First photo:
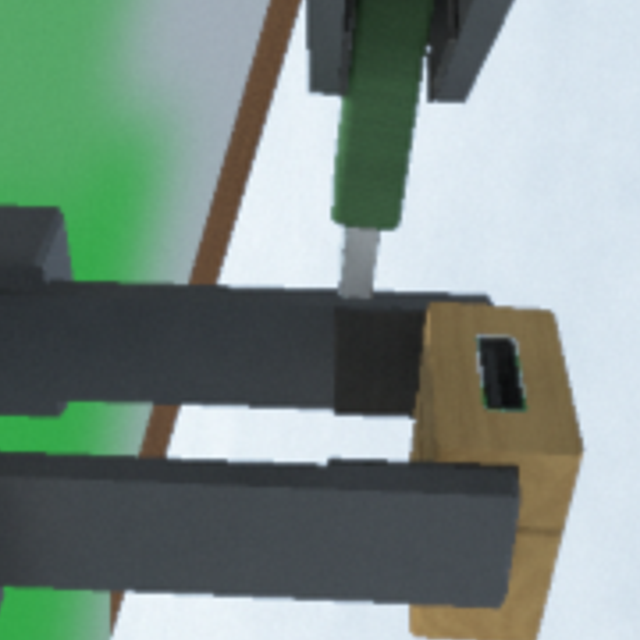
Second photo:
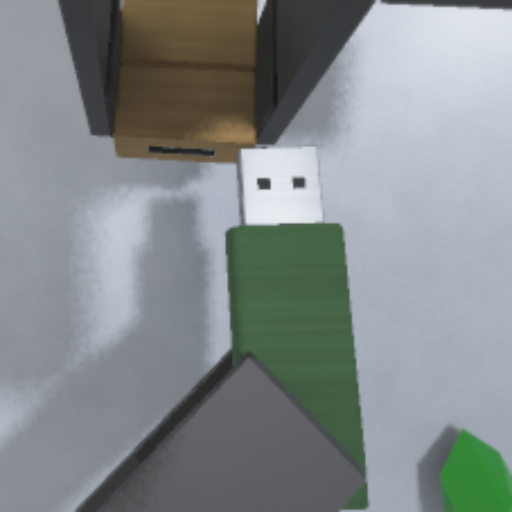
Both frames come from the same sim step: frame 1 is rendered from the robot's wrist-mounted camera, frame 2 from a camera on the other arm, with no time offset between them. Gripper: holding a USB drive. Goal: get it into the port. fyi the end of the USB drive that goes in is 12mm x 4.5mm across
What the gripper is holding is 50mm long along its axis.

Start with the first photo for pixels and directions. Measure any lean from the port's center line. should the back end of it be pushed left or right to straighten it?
left

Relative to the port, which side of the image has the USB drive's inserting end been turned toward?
Left

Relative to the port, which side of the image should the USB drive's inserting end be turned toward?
Right

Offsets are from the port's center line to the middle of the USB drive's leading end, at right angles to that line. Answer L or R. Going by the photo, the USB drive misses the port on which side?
L

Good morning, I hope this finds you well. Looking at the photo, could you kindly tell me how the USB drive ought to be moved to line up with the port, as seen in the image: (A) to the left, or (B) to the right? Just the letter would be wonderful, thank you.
B

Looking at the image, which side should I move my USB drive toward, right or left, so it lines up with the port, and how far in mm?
Right, 20 mm

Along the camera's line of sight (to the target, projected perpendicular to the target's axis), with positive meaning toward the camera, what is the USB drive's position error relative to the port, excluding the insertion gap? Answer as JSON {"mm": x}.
{"mm": -11}

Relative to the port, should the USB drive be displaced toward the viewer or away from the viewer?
Toward the viewer

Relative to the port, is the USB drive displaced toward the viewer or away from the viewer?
Away from the viewer

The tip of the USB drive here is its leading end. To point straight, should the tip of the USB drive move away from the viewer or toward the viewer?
away

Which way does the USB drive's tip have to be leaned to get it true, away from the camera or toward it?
Away
